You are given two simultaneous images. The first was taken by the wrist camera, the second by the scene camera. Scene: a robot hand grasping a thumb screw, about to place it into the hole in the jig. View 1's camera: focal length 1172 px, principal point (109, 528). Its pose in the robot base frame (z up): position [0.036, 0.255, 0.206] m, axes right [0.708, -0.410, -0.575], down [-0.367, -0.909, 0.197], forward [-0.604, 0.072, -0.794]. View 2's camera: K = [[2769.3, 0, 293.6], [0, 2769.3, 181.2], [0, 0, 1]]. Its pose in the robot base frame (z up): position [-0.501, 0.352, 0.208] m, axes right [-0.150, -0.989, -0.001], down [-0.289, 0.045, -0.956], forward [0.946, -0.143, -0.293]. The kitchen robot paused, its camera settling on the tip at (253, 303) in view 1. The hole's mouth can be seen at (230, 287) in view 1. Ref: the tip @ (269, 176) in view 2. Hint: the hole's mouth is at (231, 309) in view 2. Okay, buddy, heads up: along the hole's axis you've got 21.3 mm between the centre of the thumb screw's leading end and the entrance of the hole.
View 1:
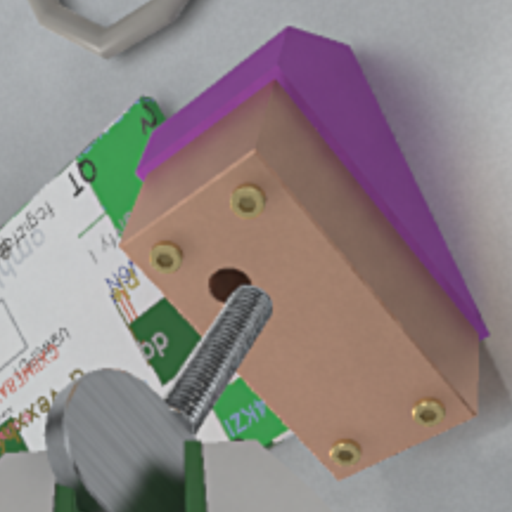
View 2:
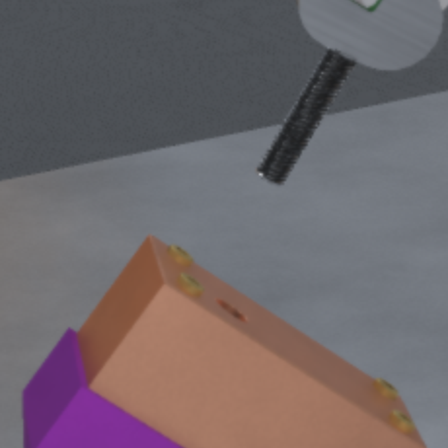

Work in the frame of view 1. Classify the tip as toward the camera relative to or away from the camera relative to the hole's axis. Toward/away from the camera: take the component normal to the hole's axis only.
toward
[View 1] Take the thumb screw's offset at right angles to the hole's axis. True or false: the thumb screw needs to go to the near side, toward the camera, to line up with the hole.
False
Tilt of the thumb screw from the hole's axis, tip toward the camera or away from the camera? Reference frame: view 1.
toward
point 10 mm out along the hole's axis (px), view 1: (220, 324)
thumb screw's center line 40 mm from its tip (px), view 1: (127, 493)
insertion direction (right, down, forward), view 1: [0.22, -0.70, 0.68]
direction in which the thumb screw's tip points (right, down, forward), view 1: [0.43, -0.66, 0.62]
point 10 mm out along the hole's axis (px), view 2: (265, 264)
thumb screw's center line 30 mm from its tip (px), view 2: (352, 38)
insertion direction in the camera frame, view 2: [-0.59, 0.80, 0.15]
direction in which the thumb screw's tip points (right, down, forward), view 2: [-0.48, 0.80, 0.35]
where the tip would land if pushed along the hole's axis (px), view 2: (199, 271)
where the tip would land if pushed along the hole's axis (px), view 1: (273, 220)
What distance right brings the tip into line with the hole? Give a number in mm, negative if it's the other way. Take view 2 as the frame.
8.6
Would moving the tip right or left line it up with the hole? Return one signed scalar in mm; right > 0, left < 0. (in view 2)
8.6
